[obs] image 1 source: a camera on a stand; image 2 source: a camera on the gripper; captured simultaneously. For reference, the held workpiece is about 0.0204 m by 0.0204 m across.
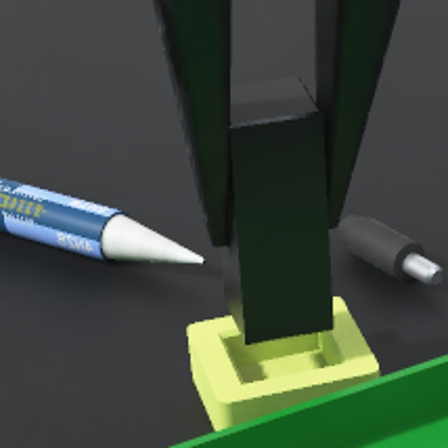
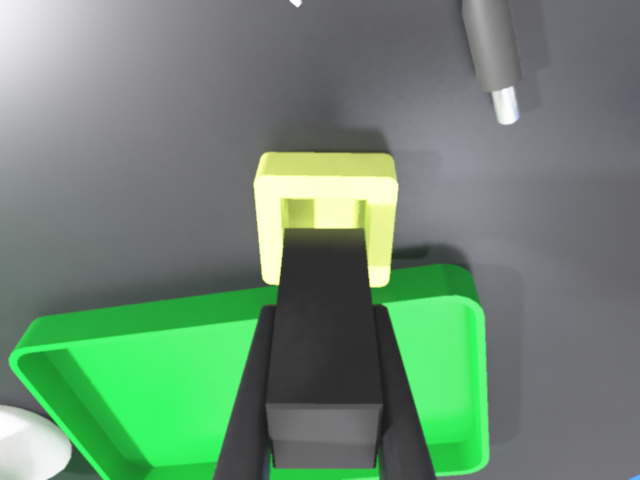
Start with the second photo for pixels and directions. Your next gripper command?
Shift the held workpiece 1.2 mm towards the camera. Then slide it straight in.
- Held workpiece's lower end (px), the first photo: [279, 317]
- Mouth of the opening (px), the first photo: [281, 347]
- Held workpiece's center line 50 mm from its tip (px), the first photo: [266, 117]
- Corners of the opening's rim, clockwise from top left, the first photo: [222, 333], [316, 315], [341, 361], [244, 381]
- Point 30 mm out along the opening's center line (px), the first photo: [269, 232]
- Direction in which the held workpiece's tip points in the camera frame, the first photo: [-0.01, 0.88, 0.48]
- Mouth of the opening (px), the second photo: [325, 235]
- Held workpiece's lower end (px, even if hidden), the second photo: [324, 257]
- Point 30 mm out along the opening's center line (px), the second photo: [321, 311]
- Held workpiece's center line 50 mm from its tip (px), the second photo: [324, 421]
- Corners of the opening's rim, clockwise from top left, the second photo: [283, 200], [367, 201], [364, 266], [287, 265]
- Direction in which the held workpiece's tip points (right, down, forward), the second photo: [0.01, -0.60, 0.80]
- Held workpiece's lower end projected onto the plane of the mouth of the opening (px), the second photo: [325, 238]
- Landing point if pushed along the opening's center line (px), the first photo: [282, 350]

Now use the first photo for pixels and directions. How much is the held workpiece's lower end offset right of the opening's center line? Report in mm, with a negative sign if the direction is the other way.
0.1
